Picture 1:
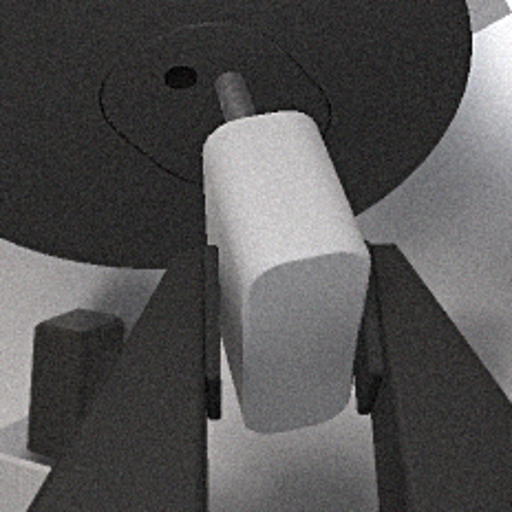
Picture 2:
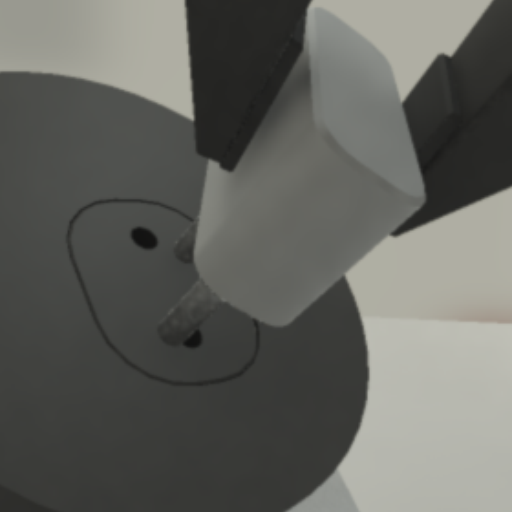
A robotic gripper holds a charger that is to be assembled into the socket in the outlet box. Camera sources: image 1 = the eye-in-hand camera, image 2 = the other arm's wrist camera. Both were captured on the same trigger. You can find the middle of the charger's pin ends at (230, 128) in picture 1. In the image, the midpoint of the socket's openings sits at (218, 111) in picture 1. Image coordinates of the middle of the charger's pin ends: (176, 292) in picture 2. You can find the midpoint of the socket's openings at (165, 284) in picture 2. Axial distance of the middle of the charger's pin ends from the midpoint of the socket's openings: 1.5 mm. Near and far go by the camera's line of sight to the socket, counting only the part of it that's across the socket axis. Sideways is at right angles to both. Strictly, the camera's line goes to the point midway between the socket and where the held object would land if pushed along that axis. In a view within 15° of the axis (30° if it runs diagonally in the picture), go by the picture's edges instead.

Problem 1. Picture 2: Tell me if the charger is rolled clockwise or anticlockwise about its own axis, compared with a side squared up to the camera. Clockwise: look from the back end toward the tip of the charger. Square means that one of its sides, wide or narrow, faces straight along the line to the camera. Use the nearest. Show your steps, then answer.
Across its tip, its midline runs from (164, 286) to (187, 299)
Square to the camera, that would run from (166, 283) to (186, 302)
So it's rolled about 21° anticlockwise
Final answer: Anticlockwise
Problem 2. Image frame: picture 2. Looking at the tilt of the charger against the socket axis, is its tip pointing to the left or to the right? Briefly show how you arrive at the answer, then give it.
Tip at (176, 292)
30 mm back along its center line: (302, 154)
If it were straight, that would be at (278, 150)
The difference has a component of 23.0 px to the right
At about 7.9 px/mm, that's 23.0 / 7.9 = 2.9 mm
Its back end leans asin(2.9 / 30) = 6° that way, so its tip points to the left
Final answer: Left
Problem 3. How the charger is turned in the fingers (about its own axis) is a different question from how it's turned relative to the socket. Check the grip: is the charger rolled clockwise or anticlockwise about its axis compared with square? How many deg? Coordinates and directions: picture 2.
Anticlockwise, 1°
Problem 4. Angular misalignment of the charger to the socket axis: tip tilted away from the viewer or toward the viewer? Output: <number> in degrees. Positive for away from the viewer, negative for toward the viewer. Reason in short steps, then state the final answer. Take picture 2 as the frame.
If it were straight, the charger would be seen about 47° from end-on
It's seen about 53° from end-on
Its back end leans 53 - 47 = 6° away from the viewer, so its tip points toward the viewer
Final answer: -6
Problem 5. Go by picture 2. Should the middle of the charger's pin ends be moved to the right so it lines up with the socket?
No
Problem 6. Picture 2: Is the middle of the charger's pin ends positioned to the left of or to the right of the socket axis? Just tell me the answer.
Right
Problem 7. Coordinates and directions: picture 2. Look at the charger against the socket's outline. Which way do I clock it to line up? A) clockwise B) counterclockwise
B
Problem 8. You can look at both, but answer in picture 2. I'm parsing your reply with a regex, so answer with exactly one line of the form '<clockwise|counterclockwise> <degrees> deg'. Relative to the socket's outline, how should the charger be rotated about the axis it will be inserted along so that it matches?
counterclockwise 34 deg
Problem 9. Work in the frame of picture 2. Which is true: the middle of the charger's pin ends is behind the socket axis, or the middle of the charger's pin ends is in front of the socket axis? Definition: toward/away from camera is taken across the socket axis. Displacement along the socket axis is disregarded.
In front
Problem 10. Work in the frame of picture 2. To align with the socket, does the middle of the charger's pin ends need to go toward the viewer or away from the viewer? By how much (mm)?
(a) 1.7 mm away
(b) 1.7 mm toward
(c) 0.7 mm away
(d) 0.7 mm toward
a
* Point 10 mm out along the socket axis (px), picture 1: (225, 163)
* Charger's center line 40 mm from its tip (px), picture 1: (301, 347)
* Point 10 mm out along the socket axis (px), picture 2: (193, 243)
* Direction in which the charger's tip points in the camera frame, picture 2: [-0.53, 0.59, 0.61]
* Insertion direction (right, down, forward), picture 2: [-0.41, 0.59, 0.69]
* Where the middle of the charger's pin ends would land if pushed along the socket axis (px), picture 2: (172, 298)
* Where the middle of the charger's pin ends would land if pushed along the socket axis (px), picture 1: (229, 120)
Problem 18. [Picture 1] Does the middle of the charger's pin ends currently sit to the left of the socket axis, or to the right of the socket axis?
Right
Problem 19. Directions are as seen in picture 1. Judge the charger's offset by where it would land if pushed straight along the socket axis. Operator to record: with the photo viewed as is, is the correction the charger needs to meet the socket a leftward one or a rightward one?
Leftward
